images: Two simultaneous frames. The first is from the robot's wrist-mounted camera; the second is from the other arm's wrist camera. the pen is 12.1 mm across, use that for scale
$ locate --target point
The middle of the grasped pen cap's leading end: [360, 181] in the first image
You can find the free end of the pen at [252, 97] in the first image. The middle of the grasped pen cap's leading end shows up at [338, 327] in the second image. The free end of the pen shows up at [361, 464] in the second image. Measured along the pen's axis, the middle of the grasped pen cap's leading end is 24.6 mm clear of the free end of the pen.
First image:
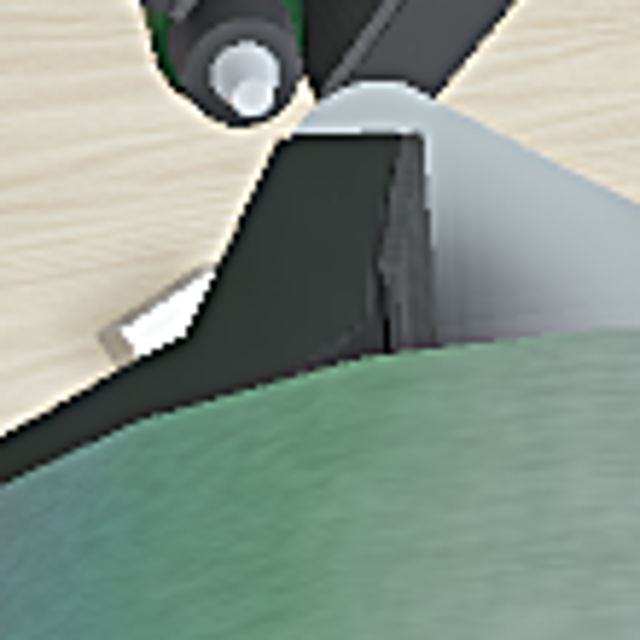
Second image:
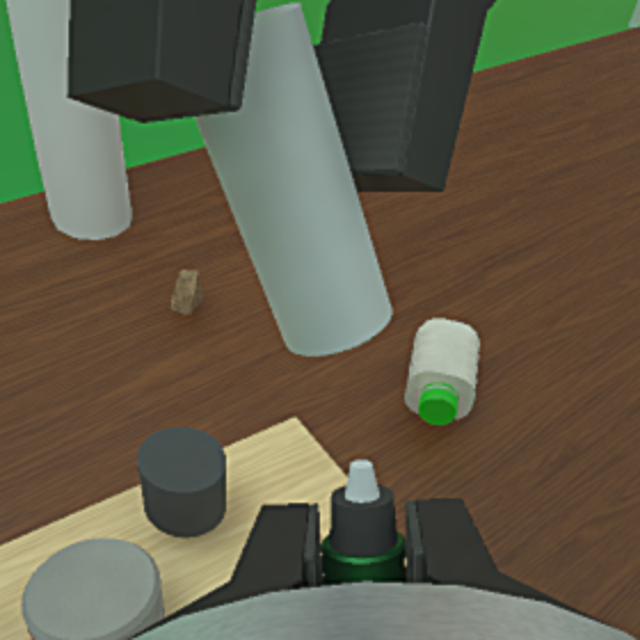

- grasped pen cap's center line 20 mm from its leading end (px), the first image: [507, 268]
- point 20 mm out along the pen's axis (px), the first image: [287, 191]
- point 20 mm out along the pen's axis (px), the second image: [357, 348]
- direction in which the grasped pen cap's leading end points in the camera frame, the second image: [0.27, 0.77, 0.57]
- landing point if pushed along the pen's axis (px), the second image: [344, 475]
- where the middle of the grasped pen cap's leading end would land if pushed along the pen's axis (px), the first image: [309, 68]
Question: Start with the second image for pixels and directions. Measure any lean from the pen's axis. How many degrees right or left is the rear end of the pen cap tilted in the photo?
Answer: 16° left.
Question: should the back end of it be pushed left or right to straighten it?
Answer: right
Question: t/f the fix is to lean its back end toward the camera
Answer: false
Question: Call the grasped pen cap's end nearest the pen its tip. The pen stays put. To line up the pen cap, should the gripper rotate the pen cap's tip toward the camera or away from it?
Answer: Rotate the tip 15° toward the camera.
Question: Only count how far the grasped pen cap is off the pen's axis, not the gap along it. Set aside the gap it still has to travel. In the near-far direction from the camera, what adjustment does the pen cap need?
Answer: Move it farther from the camera.
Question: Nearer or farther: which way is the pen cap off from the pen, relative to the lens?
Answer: Nearer
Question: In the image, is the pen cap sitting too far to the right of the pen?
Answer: No
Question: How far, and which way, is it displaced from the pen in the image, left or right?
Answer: 2.8 mm left
